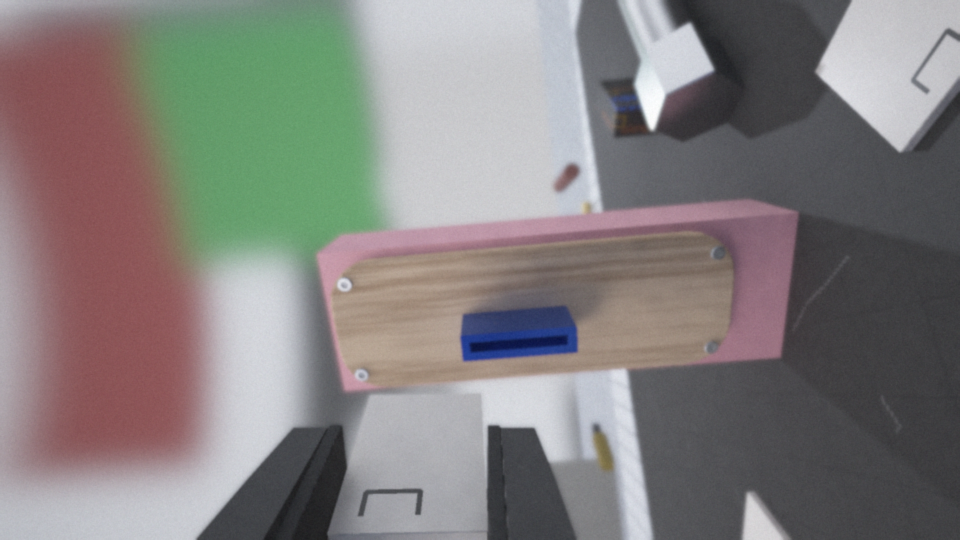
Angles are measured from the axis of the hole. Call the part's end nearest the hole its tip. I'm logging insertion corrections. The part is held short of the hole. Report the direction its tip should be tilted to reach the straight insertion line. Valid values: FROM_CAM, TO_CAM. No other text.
FROM_CAM
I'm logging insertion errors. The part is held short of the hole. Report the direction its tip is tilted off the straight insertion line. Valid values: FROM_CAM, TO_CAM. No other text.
TO_CAM
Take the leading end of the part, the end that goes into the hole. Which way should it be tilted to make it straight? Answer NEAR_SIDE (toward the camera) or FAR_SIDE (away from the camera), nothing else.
FAR_SIDE
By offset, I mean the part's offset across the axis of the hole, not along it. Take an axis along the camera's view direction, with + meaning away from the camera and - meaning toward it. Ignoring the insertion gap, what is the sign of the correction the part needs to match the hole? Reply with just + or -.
-
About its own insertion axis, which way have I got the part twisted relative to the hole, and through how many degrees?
Clockwise, through 5 degrees.
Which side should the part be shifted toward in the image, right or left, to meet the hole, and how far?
Right, 21 mm
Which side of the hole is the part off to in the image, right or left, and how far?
Left, 21 mm
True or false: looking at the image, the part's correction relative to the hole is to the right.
True
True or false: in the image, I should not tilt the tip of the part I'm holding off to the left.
True
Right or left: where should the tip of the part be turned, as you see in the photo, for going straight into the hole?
right
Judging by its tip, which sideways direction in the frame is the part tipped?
Left
